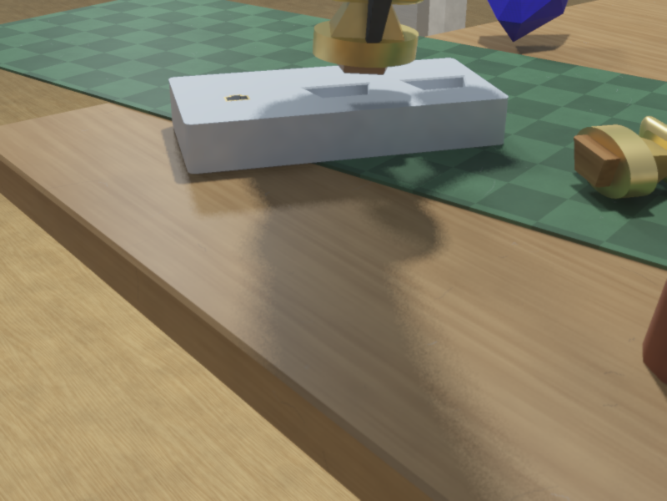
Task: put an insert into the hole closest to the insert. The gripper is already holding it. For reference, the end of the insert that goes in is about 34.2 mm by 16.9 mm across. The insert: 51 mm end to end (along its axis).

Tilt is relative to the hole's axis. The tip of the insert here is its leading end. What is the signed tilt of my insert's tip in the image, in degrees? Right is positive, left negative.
-4°

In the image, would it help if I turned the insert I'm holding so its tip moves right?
Yes

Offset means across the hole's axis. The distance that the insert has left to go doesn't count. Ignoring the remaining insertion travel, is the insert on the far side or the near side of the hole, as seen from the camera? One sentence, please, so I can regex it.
It is on the near side.

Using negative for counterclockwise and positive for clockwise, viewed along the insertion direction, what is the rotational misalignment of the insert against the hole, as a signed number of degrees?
+12°

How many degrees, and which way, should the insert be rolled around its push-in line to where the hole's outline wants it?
12° counterclockwise.

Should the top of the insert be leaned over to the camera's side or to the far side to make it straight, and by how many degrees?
To the far side, 10 degrees.

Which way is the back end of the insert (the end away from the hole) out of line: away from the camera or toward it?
Toward it
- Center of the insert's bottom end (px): (362, 67)
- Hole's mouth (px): (340, 90)
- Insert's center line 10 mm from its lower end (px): (364, 51)
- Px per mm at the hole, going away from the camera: 0.5
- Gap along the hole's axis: 14.6 mm
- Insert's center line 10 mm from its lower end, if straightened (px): (363, 50)
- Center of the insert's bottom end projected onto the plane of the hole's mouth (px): (362, 92)
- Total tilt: 11°
